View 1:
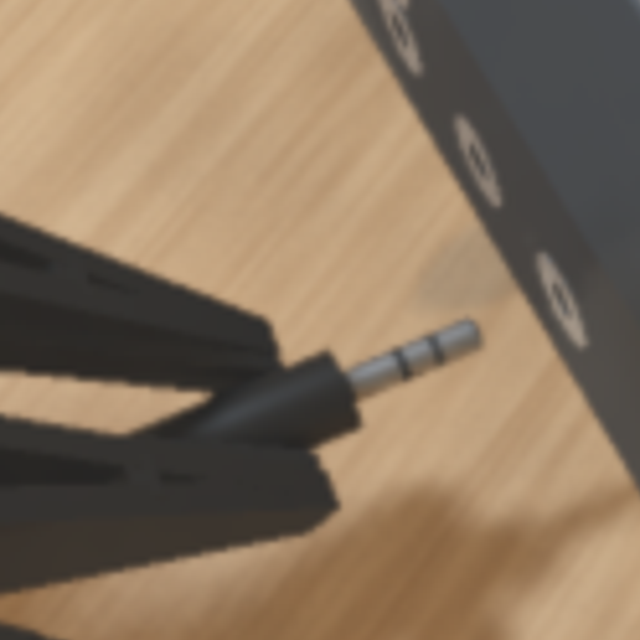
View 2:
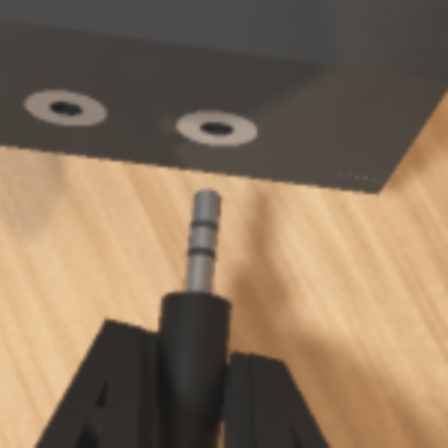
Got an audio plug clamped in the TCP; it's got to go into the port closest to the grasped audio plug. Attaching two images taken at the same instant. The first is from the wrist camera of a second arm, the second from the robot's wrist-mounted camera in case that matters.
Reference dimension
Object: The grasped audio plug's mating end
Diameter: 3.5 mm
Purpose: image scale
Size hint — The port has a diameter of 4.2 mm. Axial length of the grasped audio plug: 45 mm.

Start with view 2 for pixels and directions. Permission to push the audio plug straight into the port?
No. Swing the audio plug's rear end 2.1 degrees away from the viewer, pivoting on its tip. Then guide it straight in.
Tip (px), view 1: (478, 332)
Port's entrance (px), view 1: (561, 300)
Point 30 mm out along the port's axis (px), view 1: (279, 428)
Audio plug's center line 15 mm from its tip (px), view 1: (335, 392)
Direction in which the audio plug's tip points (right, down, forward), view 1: [0.88, -0.40, 0.27]
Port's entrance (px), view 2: (217, 128)
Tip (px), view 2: (208, 193)
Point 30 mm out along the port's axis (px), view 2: (194, 365)
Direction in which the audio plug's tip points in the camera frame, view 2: [0.09, -0.90, 0.42]
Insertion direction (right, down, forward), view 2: [0.08, -0.92, 0.39]
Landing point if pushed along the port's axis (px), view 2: (214, 126)
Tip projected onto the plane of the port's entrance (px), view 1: (559, 295)
